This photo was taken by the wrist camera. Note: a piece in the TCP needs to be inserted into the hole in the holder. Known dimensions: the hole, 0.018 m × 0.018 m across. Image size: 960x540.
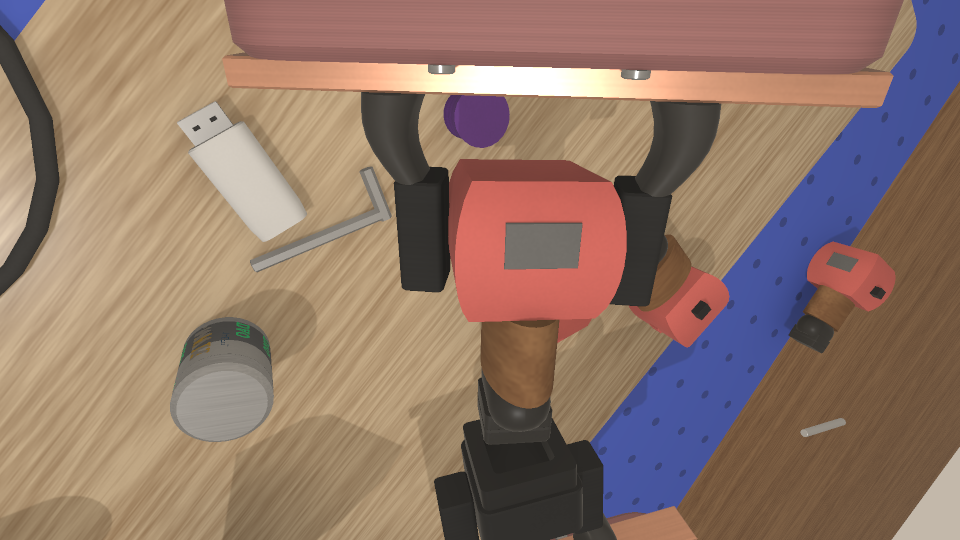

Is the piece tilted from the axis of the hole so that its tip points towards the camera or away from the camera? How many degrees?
4.3 degrees towards

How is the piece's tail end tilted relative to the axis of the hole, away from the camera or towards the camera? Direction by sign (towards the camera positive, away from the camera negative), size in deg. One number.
-4.3

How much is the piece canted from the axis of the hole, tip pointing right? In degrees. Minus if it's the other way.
-7.2

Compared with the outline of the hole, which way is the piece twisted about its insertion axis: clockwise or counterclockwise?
It's twisted clockwise.

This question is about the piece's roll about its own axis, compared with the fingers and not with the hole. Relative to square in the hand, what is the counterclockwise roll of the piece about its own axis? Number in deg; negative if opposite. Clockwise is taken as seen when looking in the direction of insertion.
12.9

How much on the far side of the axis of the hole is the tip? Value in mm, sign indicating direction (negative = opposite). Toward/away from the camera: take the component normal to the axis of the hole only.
-4

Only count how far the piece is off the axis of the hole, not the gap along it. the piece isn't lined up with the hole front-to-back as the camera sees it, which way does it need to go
back, away from the camera
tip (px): (511, 422)
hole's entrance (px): (516, 444)
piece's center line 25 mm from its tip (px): (516, 343)
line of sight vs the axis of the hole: 45.3 degrees
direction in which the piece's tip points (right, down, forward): [-0.03, 0.94, 0.35]
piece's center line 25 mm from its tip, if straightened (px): (504, 347)
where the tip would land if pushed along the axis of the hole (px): (514, 455)
